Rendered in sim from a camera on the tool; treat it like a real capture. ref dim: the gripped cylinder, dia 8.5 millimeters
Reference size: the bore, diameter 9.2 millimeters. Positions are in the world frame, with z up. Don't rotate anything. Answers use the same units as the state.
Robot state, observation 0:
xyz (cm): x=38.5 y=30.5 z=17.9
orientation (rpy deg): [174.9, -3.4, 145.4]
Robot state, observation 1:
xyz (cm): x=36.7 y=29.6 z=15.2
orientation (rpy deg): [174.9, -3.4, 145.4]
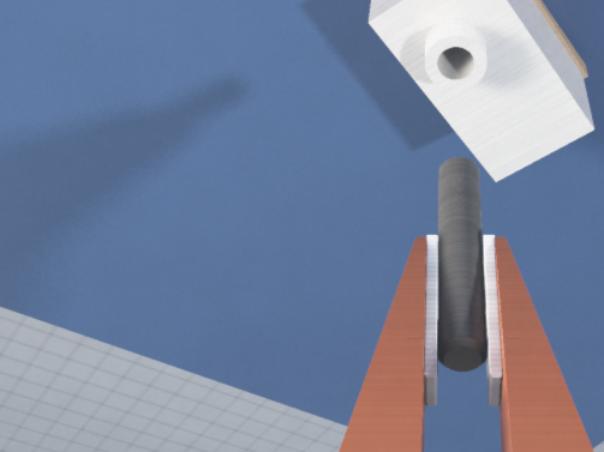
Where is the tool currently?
x=36.7 y=29.6 z=15.2
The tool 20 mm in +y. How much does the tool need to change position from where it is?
x=0.0 y=2.0 z=0.0
